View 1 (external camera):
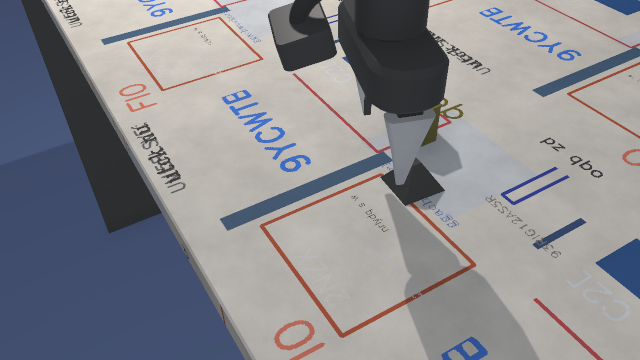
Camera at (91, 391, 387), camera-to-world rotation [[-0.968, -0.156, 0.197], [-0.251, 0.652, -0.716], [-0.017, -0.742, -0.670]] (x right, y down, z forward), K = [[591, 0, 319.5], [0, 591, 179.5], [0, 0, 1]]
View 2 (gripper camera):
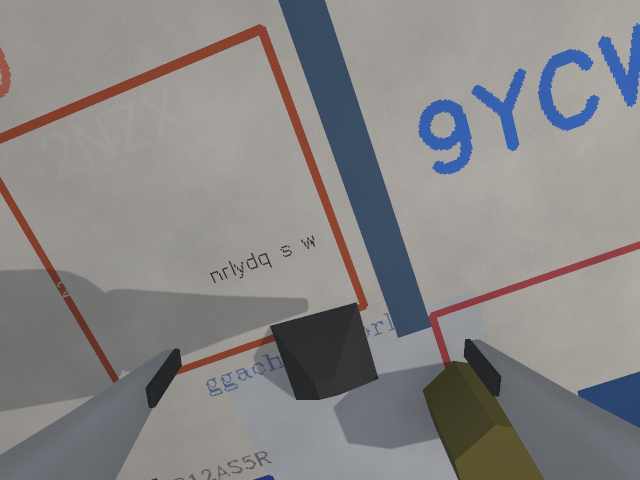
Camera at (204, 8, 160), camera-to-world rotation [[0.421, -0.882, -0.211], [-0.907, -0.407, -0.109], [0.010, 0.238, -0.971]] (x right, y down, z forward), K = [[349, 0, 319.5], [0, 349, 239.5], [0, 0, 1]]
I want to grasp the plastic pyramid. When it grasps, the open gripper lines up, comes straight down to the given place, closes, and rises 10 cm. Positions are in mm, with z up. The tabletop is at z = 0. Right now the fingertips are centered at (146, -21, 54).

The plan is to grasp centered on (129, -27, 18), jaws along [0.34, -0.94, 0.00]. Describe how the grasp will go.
It slips out of the fingers as they lift.
